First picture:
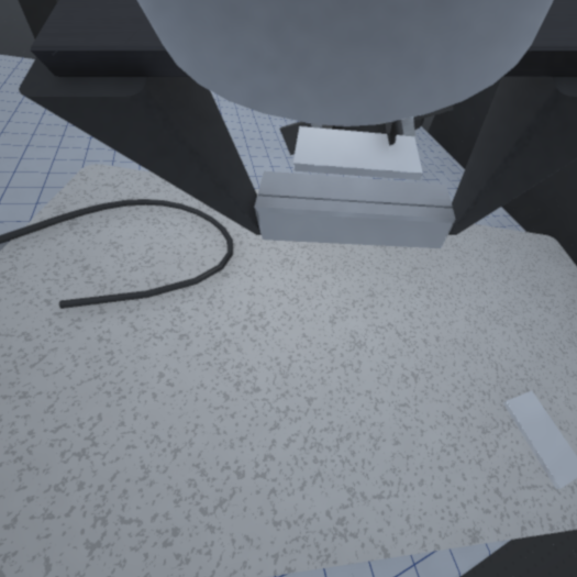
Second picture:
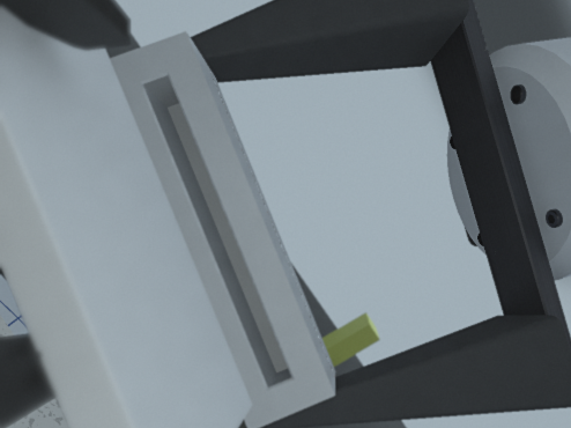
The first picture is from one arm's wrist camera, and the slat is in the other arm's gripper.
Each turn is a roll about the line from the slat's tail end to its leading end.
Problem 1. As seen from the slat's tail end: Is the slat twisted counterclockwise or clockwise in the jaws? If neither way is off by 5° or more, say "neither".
Counterclockwise
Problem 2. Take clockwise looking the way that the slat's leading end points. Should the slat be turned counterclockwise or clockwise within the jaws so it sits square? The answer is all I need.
Clockwise
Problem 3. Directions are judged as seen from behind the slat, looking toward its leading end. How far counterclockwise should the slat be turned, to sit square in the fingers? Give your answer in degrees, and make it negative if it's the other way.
-22
